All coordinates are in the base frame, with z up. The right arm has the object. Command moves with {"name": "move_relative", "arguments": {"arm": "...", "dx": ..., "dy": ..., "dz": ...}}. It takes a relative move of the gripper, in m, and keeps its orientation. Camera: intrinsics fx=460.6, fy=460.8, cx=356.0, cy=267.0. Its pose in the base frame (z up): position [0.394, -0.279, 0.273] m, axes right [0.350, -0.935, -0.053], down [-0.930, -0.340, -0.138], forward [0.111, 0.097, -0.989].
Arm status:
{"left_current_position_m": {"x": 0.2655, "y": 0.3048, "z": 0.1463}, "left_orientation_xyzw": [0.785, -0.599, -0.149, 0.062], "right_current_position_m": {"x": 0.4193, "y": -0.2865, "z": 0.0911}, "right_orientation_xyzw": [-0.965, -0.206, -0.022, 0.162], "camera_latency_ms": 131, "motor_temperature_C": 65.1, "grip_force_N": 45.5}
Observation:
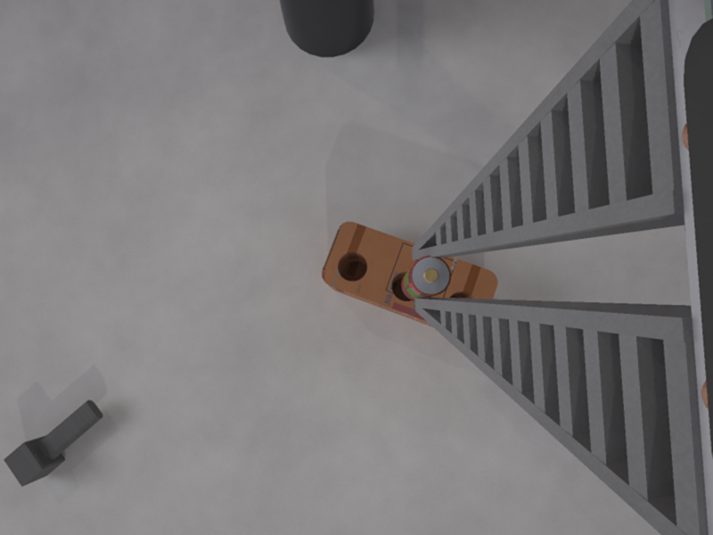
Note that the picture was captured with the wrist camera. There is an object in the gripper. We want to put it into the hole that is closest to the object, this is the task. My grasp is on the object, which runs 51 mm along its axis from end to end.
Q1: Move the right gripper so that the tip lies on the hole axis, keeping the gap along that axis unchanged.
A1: {"name": "move_relative", "arguments": {"arm": "right", "dx": 0.0015, "dy": 0.0036, "dz": 0.0000}}
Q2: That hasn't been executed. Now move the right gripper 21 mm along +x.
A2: {"name": "move_relative", "arguments": {"arm": "right", "dx": 0.0210, "dy": 0.0000, "dz": 0.0000}}
